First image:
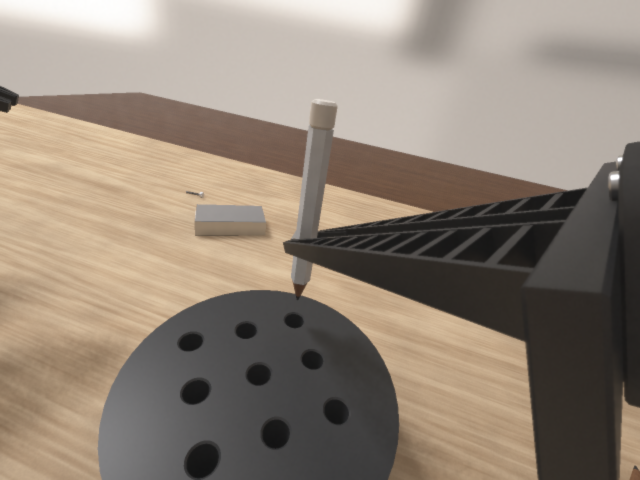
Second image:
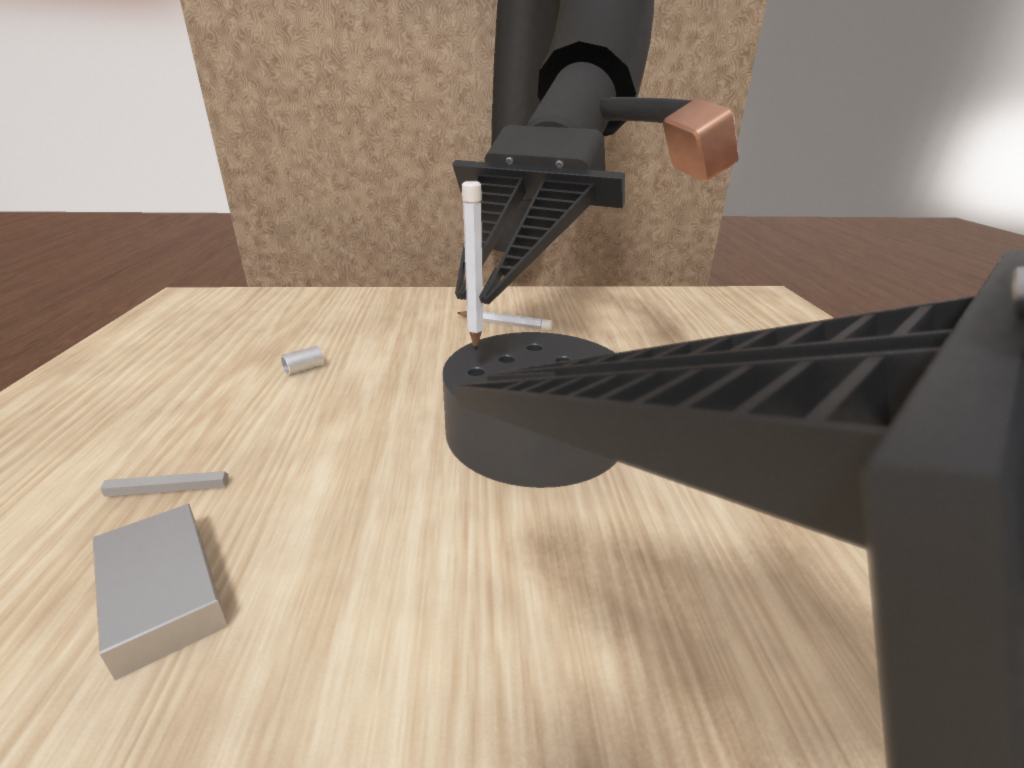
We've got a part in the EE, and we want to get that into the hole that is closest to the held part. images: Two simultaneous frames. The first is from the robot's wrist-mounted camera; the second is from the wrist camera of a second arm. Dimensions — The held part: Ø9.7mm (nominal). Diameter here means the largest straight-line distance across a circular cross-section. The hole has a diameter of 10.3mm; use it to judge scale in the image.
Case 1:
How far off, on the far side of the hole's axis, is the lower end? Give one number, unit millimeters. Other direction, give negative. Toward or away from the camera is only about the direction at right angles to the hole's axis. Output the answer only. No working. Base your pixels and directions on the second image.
-0.1
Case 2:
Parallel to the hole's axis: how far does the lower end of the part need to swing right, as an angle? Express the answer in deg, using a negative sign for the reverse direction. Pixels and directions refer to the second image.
-1
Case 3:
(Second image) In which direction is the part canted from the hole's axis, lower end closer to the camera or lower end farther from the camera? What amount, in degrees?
1° farther
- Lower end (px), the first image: (297, 299)
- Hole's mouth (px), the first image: (294, 319)
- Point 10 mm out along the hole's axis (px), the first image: (296, 306)
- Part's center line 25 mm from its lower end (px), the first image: (303, 259)
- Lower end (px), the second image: (475, 349)
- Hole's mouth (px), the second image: (476, 371)
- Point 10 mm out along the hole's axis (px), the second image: (476, 356)
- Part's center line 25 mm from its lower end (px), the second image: (474, 310)
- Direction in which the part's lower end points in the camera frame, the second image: [-0.01, 0.86, 0.51]
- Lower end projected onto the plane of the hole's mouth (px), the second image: (476, 371)
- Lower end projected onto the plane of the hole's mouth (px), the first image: (294, 319)
